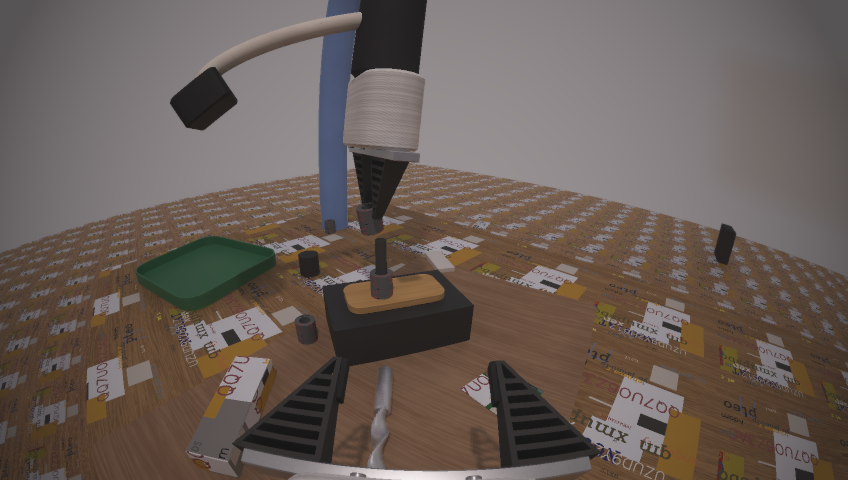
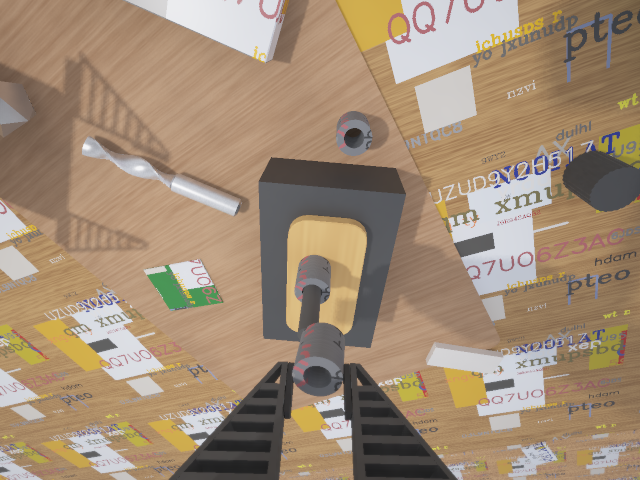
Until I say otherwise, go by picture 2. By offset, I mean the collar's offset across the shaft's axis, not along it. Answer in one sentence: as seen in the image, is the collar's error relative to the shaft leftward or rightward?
Its error is rightward.

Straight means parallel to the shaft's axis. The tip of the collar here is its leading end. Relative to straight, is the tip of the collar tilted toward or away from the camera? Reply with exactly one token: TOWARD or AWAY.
AWAY

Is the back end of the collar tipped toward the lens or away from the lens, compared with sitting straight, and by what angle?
Toward the lens, 11°

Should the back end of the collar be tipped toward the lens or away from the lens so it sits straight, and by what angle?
Away from the lens, 11°

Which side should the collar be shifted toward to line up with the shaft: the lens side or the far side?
the far side

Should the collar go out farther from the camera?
Yes

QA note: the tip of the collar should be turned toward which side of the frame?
Left

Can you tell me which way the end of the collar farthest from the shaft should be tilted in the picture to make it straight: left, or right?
Right

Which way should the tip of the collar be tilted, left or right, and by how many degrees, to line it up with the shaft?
Left, 4 degrees
